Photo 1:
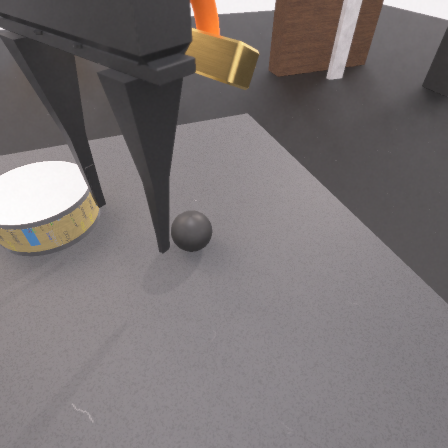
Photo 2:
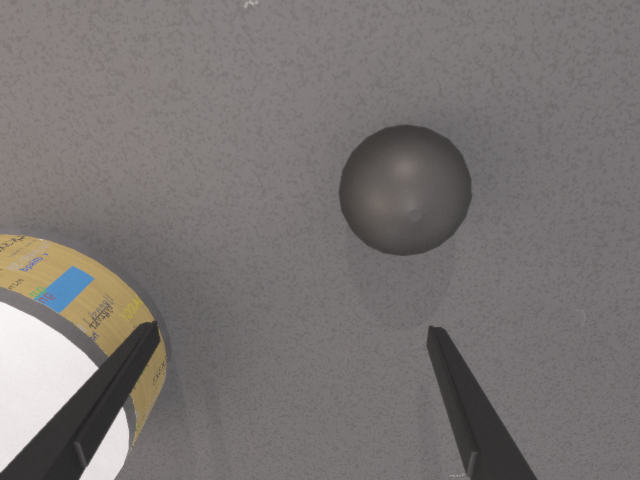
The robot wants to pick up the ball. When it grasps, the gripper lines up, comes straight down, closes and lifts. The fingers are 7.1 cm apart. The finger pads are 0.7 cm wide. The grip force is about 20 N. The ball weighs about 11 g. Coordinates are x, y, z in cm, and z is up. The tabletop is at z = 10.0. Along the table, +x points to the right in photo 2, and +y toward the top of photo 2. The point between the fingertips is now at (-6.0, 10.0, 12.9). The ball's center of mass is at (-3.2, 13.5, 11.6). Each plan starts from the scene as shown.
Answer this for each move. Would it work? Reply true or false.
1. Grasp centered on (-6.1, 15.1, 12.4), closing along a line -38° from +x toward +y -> false
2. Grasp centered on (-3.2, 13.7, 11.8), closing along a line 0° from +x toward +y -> true
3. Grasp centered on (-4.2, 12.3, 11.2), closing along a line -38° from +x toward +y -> false
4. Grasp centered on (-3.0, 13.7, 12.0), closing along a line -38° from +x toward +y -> true
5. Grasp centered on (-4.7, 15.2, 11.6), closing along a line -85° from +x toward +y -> false
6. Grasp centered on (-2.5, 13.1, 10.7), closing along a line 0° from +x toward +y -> true
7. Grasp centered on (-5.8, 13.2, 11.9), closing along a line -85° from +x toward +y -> false
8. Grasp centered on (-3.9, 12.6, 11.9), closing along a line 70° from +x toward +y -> true
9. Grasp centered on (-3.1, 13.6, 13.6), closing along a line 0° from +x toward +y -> false
